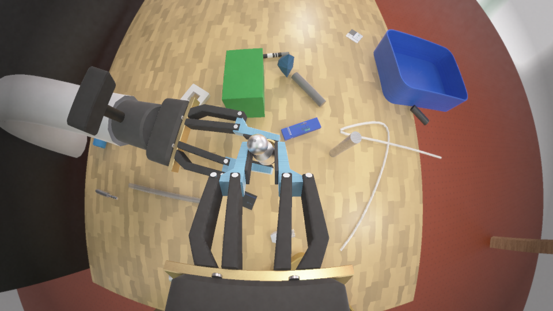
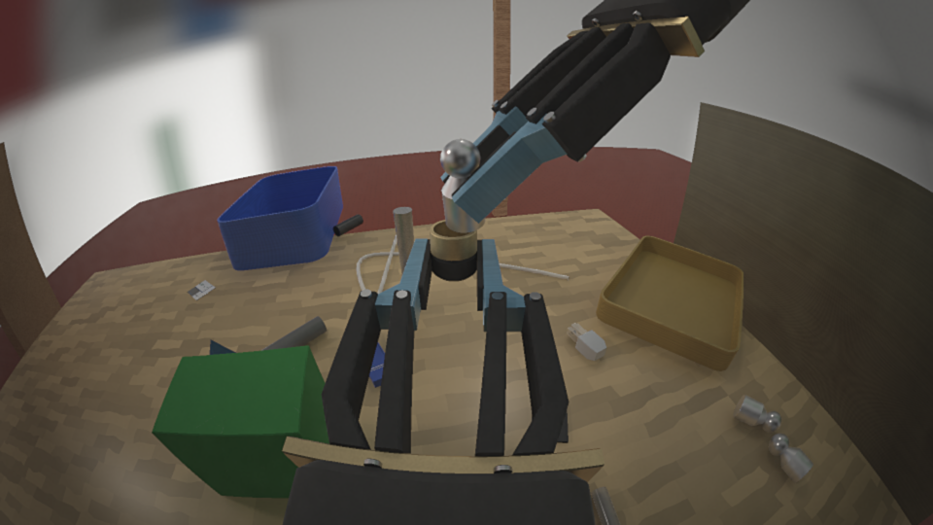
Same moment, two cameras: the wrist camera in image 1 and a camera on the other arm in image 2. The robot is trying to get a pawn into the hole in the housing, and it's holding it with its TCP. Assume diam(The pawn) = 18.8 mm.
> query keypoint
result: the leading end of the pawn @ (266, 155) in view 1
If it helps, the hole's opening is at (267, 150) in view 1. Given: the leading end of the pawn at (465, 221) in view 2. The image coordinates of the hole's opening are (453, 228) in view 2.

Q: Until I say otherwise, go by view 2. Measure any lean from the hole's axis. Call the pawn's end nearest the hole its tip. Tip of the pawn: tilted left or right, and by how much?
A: Right by 4°

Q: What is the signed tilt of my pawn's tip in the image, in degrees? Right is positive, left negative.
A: 4°

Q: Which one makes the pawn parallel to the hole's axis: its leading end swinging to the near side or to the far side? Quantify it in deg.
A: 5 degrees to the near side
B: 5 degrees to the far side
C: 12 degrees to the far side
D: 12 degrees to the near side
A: D

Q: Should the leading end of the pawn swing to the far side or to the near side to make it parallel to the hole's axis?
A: Near side

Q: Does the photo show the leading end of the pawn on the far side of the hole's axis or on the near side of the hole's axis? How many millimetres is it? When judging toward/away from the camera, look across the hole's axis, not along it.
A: 0.8 mm to the far side
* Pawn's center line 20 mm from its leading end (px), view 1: (261, 149)
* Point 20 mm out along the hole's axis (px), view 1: (266, 145)
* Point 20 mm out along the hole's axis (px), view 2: (452, 188)
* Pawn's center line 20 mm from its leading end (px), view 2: (462, 184)
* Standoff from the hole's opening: 3.1 mm
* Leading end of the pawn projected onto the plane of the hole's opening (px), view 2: (465, 227)
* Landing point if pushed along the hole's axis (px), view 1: (266, 156)

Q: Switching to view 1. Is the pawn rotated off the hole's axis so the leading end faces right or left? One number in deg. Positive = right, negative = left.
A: 11

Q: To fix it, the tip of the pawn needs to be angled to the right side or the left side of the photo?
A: It needs to be angled to the left side.
